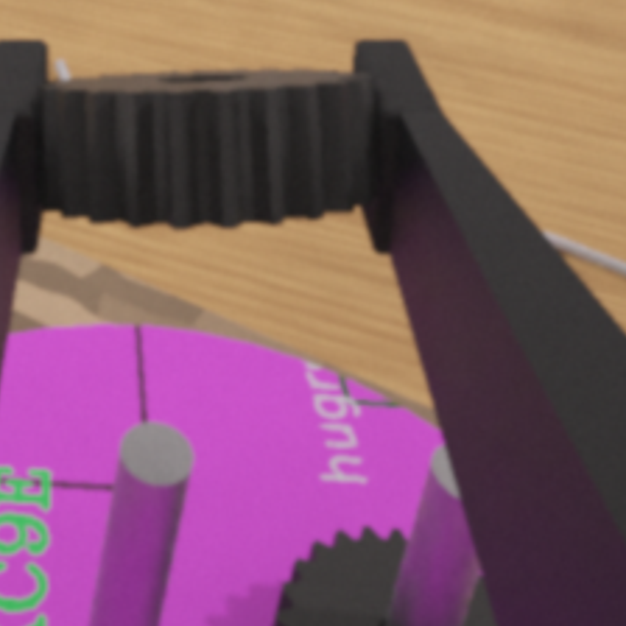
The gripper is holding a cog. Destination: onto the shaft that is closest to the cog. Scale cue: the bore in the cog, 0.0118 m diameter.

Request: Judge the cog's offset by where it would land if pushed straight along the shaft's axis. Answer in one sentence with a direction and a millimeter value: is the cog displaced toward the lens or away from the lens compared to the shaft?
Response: It is displaced 1.9 mm toward the lens.
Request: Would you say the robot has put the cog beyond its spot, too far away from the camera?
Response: No
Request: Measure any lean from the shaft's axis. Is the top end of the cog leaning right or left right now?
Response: Left
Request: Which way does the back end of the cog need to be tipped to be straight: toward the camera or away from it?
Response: The back end needs to be tipped toward the camera.
